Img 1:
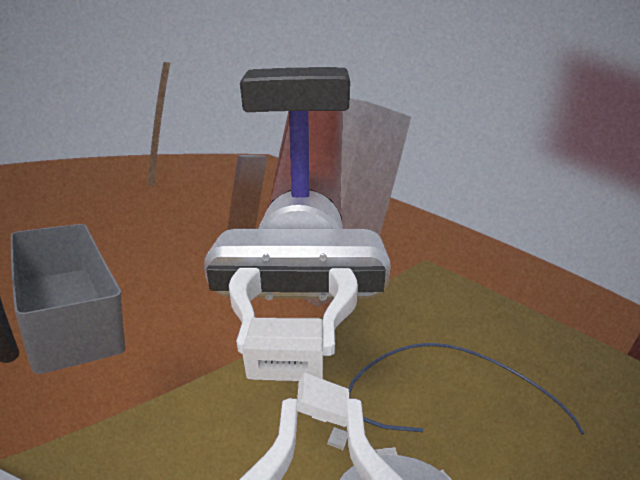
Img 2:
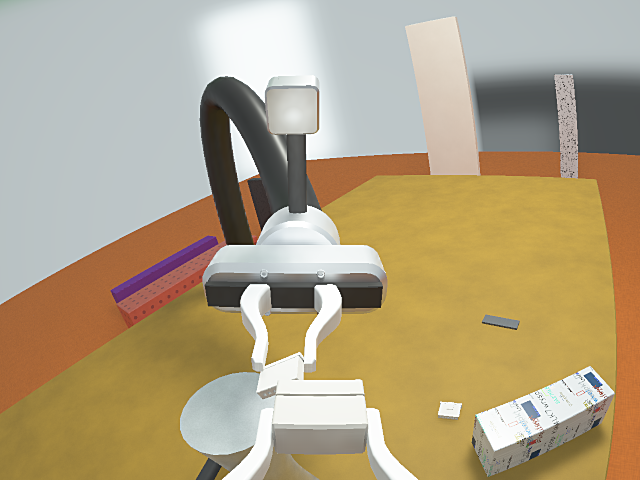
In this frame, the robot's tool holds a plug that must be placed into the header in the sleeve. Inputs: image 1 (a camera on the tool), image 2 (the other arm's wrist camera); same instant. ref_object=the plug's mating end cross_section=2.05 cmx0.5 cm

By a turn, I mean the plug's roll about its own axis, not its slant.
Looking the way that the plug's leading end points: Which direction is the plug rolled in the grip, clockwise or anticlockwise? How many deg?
clockwise, 29 degrees
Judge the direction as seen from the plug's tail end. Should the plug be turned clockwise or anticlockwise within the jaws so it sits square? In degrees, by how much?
anticlockwise, 29 degrees
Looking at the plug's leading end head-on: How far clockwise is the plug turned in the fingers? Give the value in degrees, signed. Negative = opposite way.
-29
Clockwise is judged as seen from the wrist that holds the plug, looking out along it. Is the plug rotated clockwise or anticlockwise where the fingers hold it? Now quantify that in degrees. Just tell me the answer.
clockwise, 29 degrees
